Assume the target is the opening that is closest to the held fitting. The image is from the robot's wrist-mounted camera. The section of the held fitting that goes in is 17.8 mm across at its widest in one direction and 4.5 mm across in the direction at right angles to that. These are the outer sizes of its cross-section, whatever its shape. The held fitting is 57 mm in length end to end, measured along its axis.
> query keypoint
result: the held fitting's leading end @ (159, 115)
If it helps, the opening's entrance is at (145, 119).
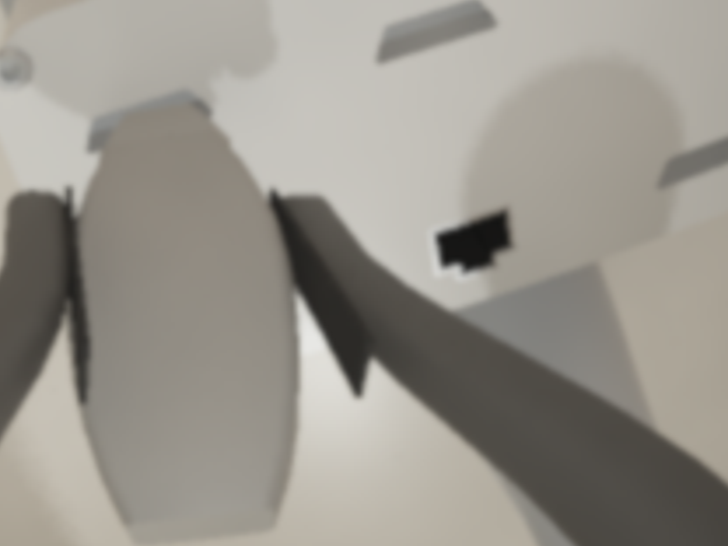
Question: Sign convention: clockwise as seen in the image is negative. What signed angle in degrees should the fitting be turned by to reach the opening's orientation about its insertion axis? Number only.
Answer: 9.2
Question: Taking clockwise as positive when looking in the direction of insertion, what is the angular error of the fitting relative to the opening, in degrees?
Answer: 9.2°
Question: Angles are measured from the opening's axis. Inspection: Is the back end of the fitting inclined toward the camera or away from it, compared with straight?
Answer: The back end is inclined 21.5° away from the camera.
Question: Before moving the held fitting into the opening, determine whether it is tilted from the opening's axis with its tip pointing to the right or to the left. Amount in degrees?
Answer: 1.6° left
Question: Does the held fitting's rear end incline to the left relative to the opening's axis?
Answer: No
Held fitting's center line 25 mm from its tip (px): (177, 265)
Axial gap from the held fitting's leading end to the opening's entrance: 1 mm
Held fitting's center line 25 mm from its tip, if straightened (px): (168, 205)
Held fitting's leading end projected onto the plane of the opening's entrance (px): (159, 113)
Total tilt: 21.6°
